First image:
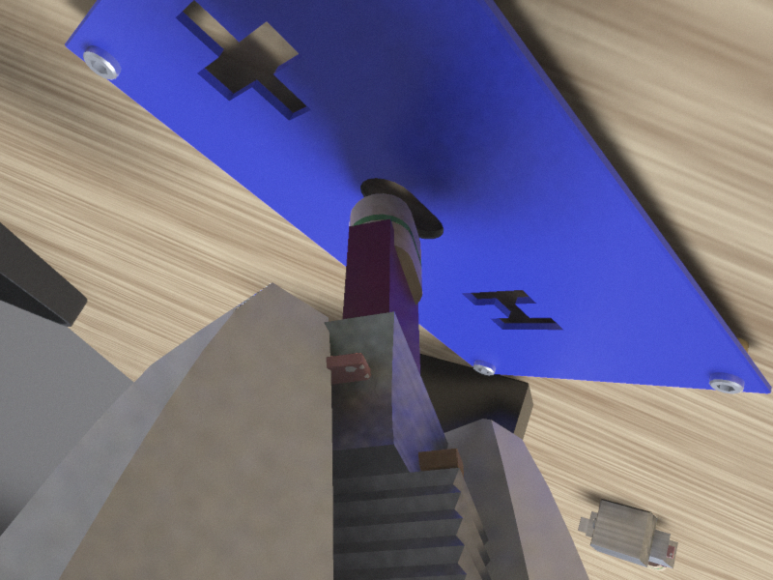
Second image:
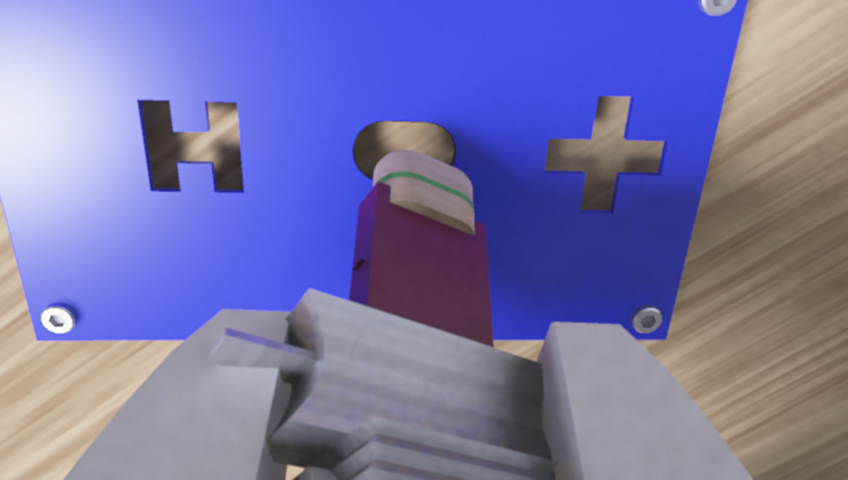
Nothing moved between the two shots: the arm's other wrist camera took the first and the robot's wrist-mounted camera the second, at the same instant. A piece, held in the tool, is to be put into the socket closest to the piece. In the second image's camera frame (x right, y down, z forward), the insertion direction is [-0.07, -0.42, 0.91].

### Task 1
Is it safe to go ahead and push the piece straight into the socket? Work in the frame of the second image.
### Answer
No. Swing the piece's rear end 8 degrees right and 25 degrees closer to the camera, pivoting on its tip. Turn it 27 degrees counterclockwise, as seen from its rear end. Move the piece 0.0024 m left and 0.0028 m closer to the camera. Then slide it straight in.

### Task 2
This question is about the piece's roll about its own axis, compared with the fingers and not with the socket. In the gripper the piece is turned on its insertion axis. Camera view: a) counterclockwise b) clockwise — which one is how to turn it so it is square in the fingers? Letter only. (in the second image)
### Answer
a

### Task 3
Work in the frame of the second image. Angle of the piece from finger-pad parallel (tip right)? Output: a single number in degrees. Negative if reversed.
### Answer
0

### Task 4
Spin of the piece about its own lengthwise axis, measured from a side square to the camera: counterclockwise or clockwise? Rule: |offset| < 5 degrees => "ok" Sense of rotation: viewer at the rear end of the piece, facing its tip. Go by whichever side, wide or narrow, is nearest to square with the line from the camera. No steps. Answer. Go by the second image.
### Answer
Clockwise

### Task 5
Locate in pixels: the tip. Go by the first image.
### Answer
(386, 229)

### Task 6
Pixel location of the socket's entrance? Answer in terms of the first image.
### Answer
(402, 210)

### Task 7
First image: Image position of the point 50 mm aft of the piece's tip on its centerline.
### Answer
(381, 561)

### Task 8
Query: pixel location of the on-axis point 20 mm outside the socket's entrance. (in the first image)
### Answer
(356, 313)

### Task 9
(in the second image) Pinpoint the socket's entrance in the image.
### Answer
(404, 152)

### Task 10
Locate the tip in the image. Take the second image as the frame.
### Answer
(423, 179)

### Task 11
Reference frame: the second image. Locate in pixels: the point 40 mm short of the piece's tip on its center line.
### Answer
(419, 426)

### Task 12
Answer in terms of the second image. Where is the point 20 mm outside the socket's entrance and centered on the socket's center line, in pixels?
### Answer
(410, 196)

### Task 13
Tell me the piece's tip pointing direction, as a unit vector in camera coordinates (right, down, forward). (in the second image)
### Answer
[0.01, -0.77, 0.64]

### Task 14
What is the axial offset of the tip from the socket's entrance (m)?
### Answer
0.0063 m

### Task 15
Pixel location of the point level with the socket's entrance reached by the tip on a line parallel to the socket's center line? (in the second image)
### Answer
(421, 166)

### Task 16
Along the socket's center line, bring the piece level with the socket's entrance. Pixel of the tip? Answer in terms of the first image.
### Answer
(400, 197)
